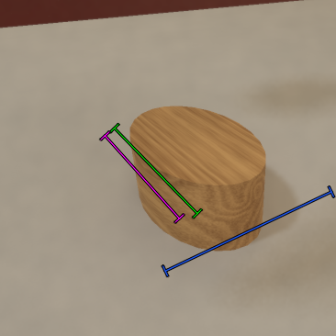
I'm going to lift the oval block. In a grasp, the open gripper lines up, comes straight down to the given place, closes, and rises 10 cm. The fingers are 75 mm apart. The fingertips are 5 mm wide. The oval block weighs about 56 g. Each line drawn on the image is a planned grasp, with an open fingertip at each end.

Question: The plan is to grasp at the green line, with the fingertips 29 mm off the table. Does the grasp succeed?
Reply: No
